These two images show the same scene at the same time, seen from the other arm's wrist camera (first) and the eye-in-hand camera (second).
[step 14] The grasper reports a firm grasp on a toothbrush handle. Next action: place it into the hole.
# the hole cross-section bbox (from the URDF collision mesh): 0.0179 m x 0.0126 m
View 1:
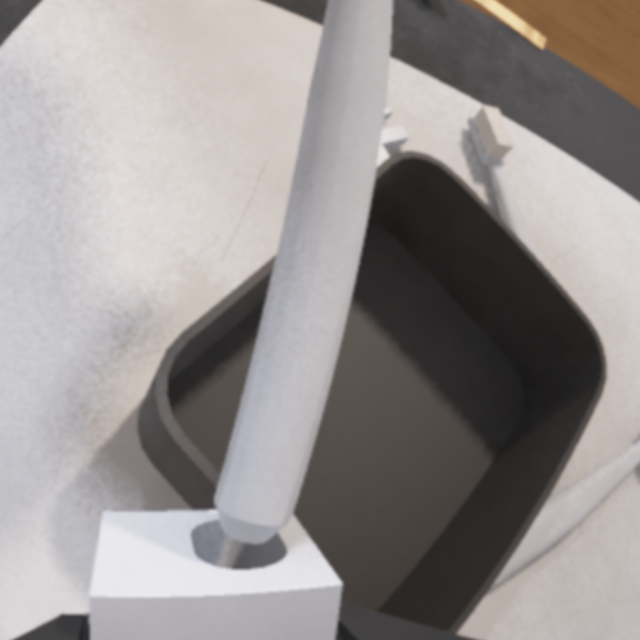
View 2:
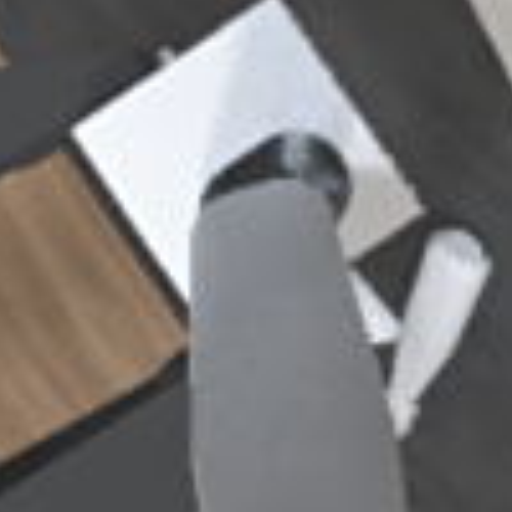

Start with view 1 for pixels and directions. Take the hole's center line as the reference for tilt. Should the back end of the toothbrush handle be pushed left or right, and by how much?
Left, 13°
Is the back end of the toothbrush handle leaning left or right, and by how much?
Right, 13°
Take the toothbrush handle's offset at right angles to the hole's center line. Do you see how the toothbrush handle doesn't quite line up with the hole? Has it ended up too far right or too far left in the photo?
It's ended up too far right.
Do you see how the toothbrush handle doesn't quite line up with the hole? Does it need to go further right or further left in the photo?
It needs to go further left.
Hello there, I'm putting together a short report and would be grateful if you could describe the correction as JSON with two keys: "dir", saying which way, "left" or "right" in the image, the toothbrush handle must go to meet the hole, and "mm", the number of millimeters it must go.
{"dir": "left", "mm": 1.1}
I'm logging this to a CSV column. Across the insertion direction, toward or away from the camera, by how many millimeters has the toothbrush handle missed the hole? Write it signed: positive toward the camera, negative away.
2.2
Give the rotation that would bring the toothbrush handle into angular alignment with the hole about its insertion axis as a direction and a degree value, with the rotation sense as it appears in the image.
anticlockwise 16 deg
